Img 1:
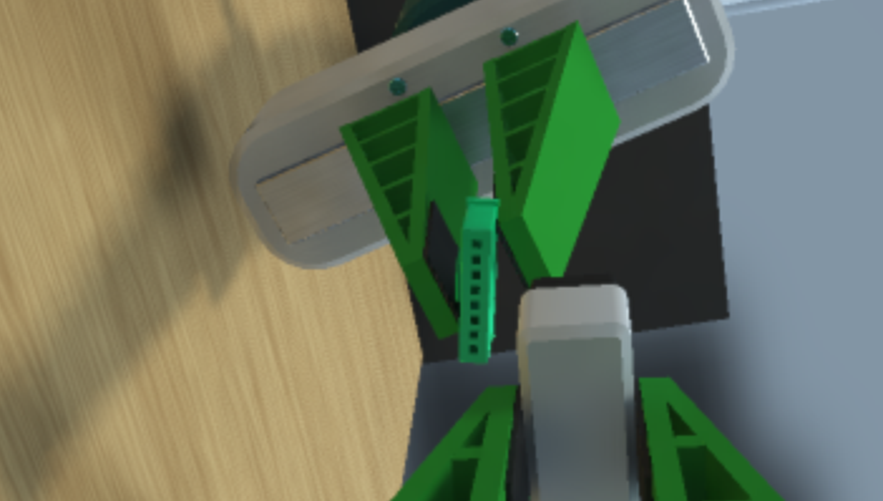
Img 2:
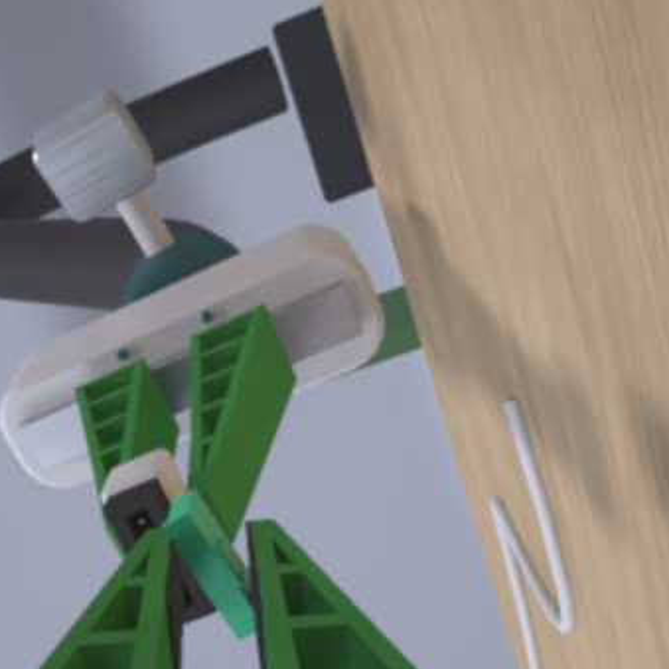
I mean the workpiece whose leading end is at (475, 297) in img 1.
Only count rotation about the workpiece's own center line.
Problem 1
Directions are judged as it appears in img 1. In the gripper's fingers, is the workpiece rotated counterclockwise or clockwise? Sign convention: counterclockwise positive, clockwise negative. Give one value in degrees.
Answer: -26.6
